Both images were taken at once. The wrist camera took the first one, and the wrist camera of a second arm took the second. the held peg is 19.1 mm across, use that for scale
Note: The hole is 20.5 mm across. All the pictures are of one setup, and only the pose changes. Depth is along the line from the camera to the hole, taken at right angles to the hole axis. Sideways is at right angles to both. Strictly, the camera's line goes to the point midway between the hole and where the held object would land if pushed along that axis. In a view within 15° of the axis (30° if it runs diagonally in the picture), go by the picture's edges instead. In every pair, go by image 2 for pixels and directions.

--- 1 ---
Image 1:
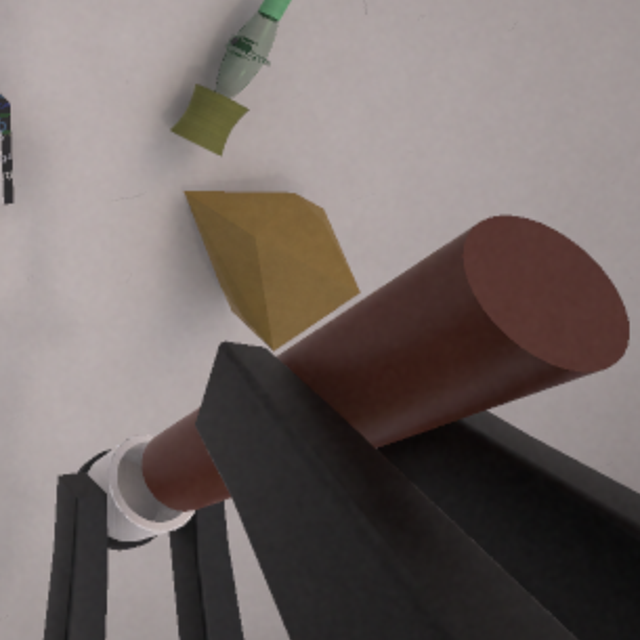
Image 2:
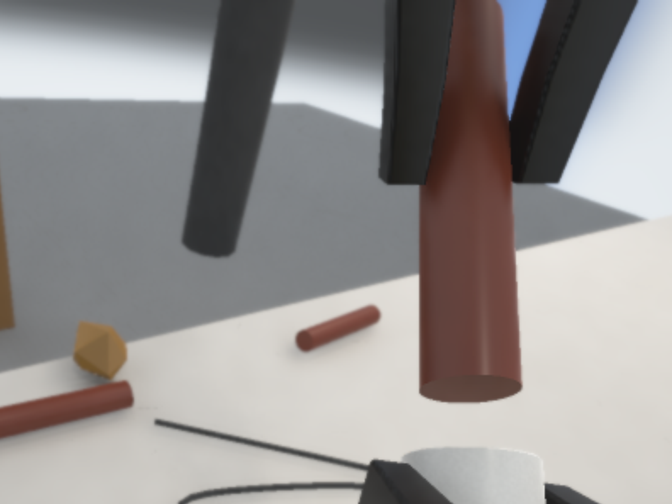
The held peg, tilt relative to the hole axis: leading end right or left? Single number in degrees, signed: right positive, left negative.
0
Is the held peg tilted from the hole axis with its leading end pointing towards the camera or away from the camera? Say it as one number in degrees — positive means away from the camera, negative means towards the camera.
0
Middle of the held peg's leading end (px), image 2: [468, 390]
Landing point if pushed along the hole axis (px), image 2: [470, 459]

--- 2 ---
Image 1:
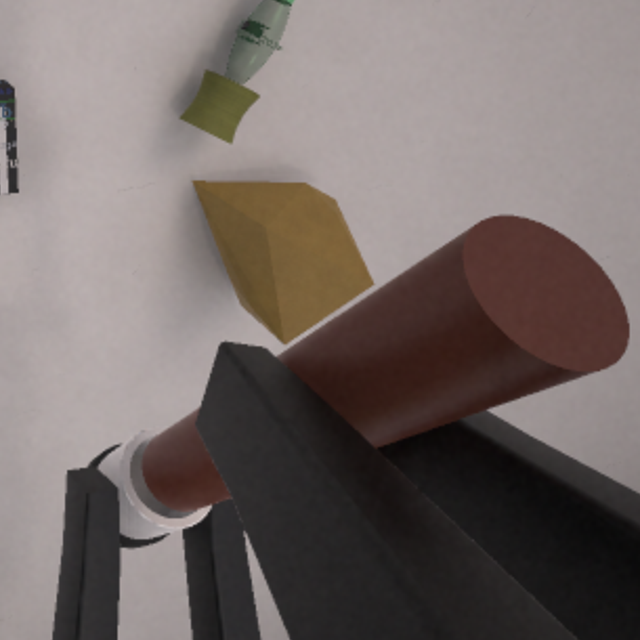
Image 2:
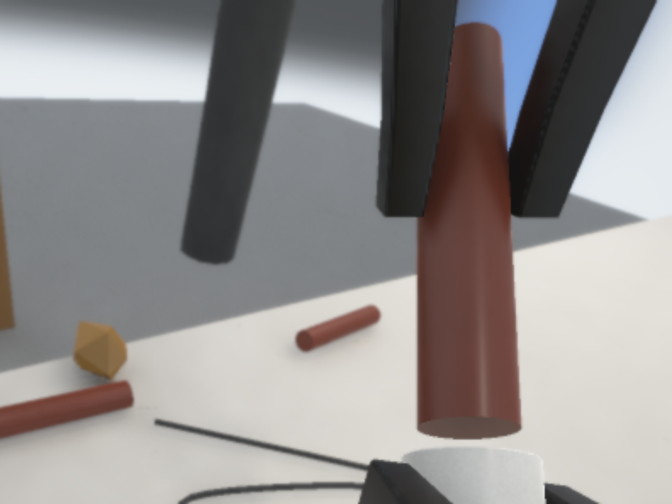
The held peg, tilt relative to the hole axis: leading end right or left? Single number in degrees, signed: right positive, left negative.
0
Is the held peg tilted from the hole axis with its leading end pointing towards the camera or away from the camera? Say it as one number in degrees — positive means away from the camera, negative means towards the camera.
0
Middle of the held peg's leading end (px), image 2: [467, 428]
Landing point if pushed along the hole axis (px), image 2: [467, 459]

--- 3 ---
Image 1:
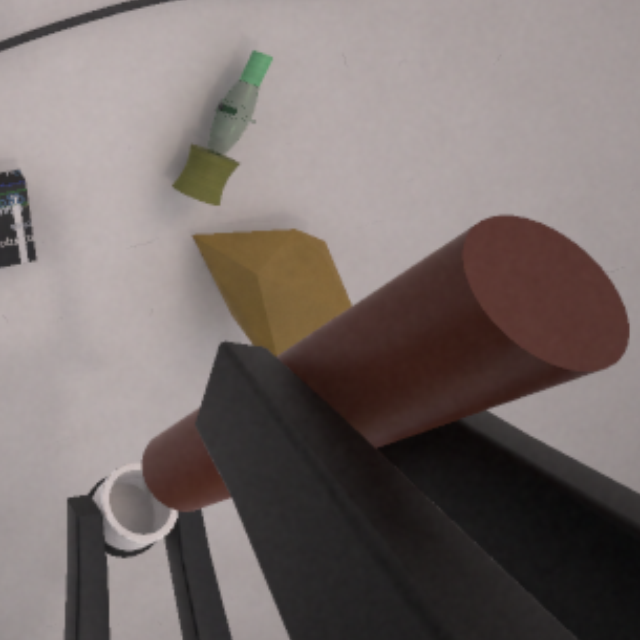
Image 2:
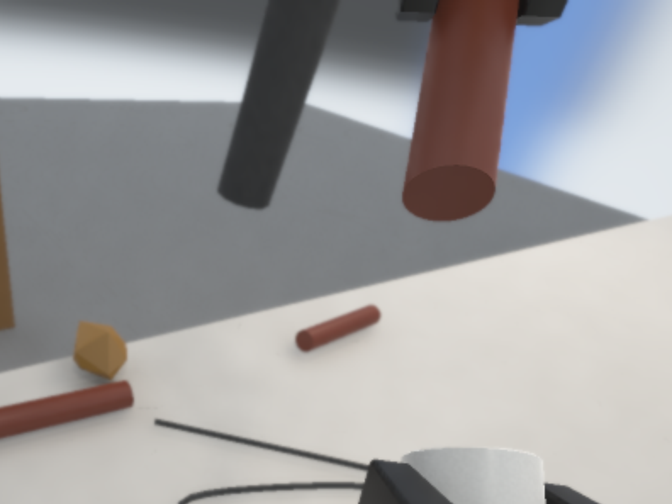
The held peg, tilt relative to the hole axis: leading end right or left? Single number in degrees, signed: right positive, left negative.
-7
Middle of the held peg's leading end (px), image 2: [446, 195]
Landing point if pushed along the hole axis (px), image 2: [450, 454]

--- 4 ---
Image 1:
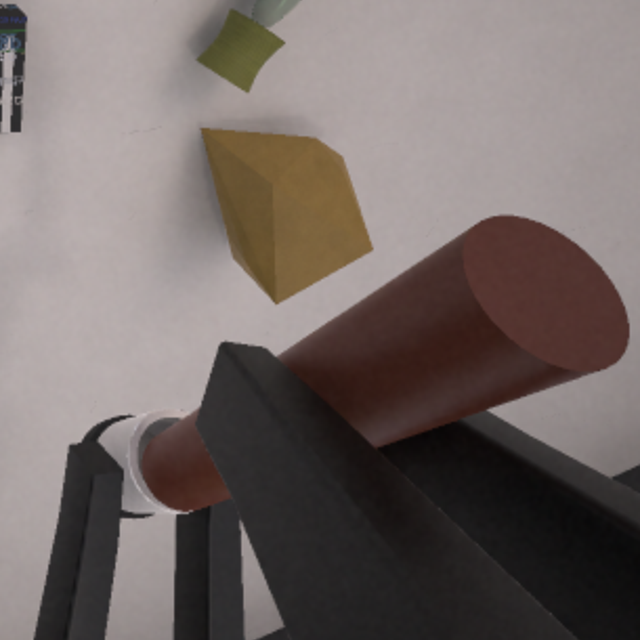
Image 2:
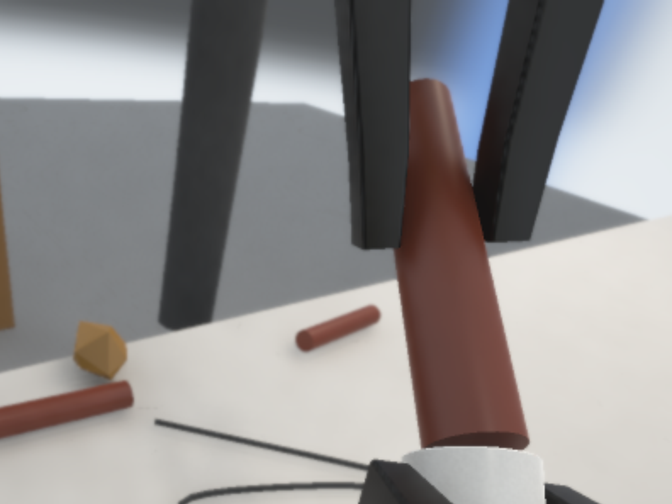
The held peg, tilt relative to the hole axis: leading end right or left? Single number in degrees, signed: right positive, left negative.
7
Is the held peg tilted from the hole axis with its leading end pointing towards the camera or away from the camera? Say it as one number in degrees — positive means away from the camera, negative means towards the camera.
-6
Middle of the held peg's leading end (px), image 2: [473, 448]
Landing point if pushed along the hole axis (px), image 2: [473, 456]

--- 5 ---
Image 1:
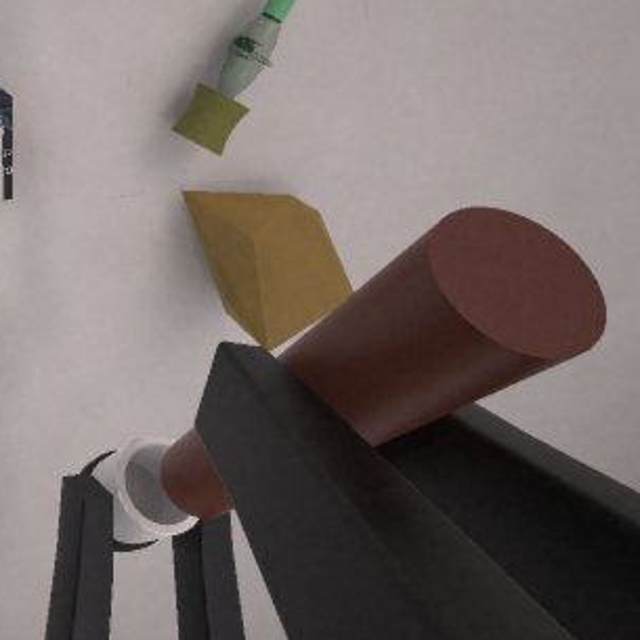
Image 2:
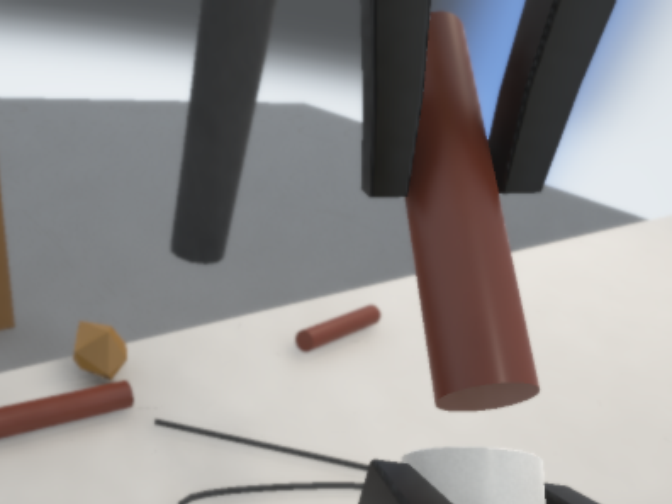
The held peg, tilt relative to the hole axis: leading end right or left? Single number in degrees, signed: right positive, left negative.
7
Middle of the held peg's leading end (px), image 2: [485, 398]
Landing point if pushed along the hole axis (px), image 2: [487, 460]
